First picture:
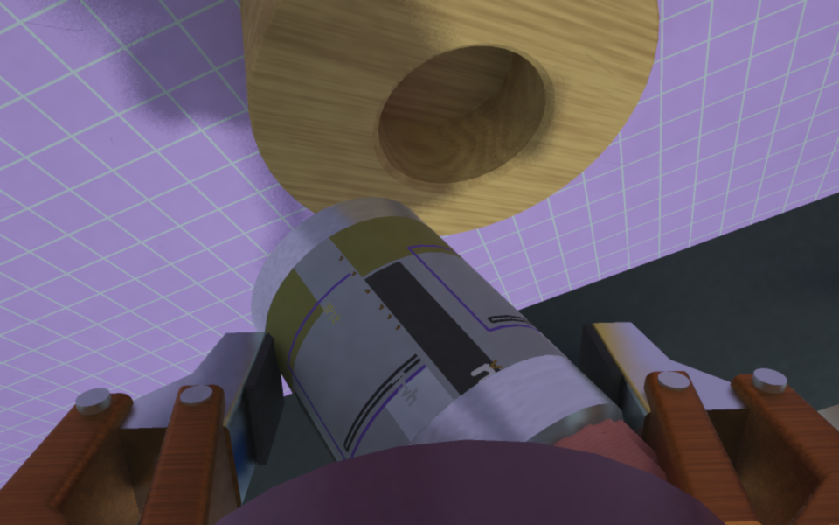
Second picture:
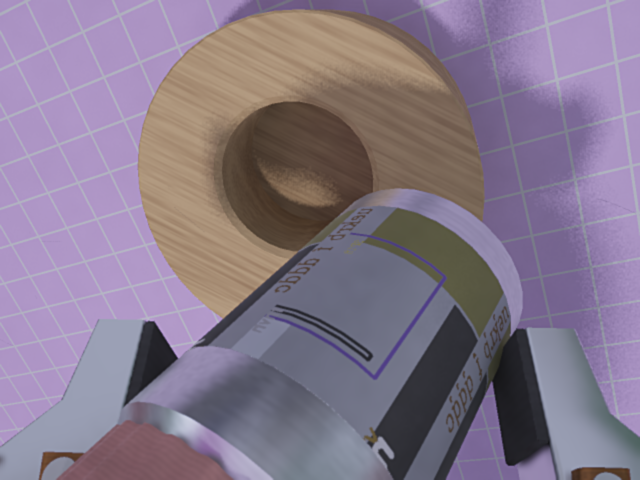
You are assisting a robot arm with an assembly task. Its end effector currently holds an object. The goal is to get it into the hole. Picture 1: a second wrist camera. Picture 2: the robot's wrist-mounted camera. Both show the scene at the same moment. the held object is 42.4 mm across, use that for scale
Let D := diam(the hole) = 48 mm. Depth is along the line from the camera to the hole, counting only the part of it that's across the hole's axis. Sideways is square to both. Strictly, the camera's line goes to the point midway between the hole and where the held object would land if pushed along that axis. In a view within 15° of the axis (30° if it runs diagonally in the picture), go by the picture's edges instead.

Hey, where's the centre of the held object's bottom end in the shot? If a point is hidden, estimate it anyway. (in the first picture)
x=341, y=277
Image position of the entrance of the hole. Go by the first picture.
x=464, y=127
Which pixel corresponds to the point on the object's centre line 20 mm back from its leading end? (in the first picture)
x=388, y=335
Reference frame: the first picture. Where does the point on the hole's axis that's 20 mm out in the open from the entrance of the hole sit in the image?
x=485, y=178
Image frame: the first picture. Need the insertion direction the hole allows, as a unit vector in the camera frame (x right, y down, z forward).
[-0.22, -0.79, 0.57]
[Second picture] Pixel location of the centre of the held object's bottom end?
x=421, y=275
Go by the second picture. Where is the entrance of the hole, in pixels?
x=293, y=183
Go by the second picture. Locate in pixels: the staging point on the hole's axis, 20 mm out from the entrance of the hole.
x=274, y=205
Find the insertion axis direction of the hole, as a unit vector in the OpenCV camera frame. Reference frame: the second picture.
[0.22, -0.40, 0.89]
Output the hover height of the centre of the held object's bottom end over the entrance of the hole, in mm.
45.1
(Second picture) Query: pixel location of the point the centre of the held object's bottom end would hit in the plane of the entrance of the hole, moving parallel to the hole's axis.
x=428, y=204
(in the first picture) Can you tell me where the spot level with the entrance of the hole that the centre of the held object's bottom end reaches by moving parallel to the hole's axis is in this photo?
x=317, y=138
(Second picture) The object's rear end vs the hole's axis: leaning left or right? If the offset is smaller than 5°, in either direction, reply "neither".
Left
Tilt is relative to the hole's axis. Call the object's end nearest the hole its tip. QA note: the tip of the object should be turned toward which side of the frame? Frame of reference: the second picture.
Left
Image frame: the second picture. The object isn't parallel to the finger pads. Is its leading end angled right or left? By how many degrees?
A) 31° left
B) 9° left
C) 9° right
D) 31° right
D
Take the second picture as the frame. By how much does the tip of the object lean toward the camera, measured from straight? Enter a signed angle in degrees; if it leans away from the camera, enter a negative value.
18°
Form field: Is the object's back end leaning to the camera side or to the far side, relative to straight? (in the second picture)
The back end leans 18° to the far side.
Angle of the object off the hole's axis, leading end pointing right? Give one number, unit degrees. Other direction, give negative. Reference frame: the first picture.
-22
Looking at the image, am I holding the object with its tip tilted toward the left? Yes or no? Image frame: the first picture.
Yes
